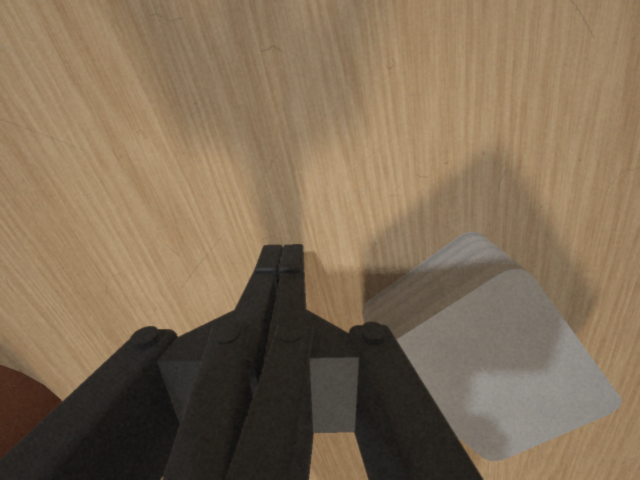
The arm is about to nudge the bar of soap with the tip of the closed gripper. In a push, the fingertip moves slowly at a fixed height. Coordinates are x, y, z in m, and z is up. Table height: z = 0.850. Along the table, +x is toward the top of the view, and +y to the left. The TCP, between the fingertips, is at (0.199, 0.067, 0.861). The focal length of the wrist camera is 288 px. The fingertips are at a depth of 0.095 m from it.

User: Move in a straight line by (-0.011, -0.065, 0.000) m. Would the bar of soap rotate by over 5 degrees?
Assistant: Yes

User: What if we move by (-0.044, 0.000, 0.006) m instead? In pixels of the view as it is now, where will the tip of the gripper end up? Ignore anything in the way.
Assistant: (290, 383)

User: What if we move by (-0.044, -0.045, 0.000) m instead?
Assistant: (405, 370)

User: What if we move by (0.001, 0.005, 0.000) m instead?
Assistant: (270, 274)

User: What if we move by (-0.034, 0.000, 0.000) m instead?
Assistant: (290, 353)
